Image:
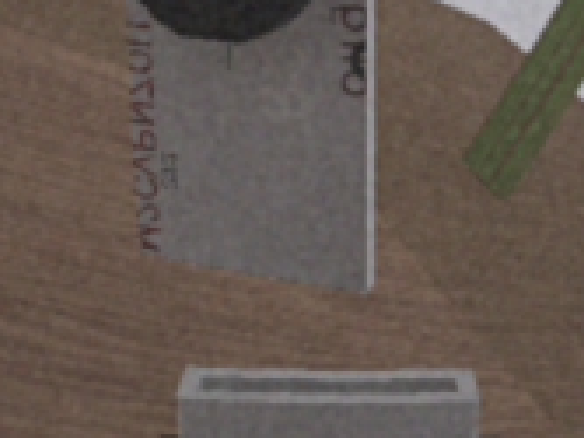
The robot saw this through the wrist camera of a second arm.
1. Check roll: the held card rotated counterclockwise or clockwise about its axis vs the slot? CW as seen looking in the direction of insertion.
clockwise

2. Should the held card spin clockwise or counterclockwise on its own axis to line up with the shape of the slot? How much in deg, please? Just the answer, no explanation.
counterclockwise, 18°

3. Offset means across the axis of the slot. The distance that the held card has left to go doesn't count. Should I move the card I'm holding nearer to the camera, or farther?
I should move it nearer.

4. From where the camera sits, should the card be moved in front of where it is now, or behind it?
in front

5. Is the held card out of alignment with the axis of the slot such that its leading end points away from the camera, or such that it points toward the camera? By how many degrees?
away, 2°
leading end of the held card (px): [252, 270]
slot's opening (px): [327, 386]
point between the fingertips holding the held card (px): [244, 30]
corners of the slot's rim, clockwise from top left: [201, 375], [455, 377], [458, 392], [197, 389]
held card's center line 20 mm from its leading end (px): [246, 75]
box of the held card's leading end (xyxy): [139, 246, 373, 293]
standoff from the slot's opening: 10.6 mm
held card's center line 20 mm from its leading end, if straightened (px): [247, 73]
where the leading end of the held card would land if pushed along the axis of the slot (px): [255, 363]
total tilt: 2°
